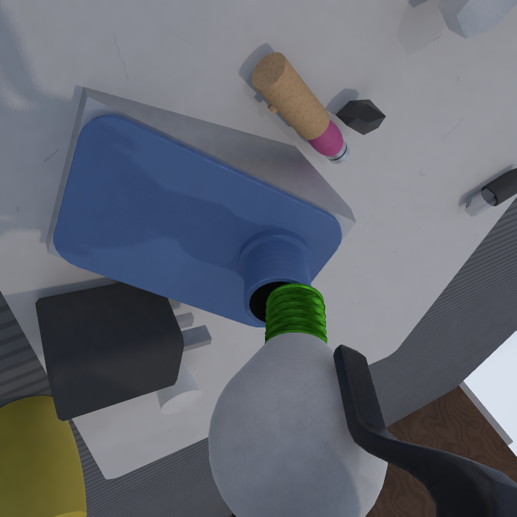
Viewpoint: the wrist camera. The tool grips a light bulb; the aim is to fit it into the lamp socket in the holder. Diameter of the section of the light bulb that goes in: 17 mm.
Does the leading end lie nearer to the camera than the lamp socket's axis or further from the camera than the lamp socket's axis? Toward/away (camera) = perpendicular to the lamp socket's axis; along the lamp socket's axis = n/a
nearer
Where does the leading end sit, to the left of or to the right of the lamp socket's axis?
right
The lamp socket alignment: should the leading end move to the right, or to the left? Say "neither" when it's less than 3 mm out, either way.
left
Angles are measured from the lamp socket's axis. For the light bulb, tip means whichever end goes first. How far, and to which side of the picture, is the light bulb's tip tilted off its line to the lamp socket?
5° to the right
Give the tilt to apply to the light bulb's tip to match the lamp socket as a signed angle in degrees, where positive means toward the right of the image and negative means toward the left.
-5°
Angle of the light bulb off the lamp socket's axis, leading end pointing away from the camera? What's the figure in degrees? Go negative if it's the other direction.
-6
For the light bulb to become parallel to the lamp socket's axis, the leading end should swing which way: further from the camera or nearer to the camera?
further
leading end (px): (295, 301)
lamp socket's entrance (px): (278, 303)
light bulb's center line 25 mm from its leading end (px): (295, 379)
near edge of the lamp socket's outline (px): (276, 281)
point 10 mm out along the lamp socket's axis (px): (280, 329)
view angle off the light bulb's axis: 50 degrees
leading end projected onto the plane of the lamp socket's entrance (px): (295, 298)
